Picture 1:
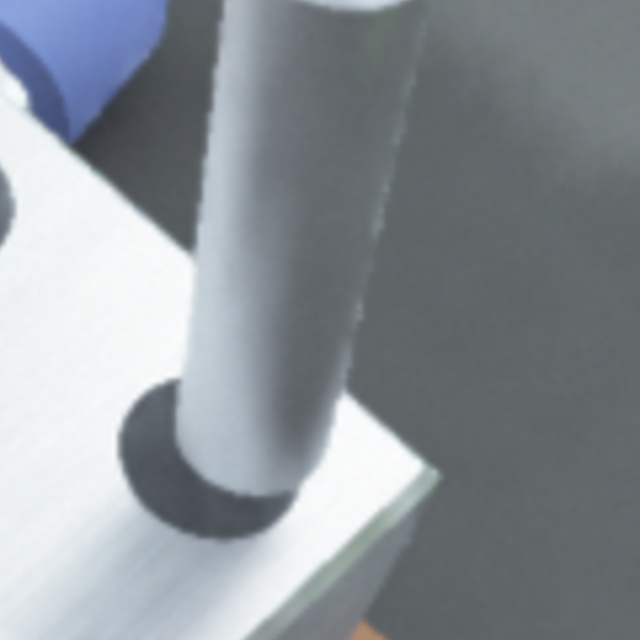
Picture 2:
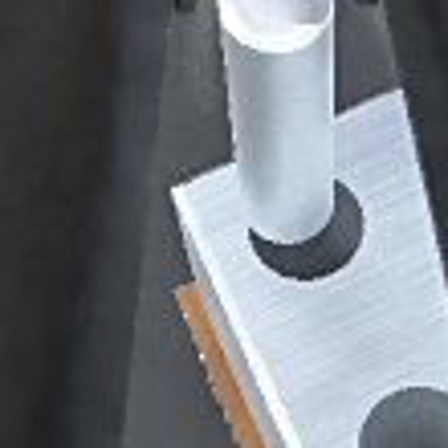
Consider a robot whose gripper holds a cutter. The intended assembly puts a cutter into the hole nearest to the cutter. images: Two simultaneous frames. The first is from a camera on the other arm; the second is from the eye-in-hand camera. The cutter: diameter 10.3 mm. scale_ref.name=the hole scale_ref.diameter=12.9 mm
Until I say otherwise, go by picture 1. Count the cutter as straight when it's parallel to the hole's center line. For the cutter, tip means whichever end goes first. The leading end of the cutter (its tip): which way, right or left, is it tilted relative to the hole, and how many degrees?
Right, 7°
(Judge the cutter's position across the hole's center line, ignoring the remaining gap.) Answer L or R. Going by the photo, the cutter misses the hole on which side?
R
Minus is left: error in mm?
2 mm
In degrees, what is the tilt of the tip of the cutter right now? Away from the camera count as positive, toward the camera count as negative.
-2°
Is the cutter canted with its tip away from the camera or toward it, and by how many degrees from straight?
Tip toward the camera, 2°
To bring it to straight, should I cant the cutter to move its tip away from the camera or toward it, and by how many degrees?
Tip away from the camera, 2°
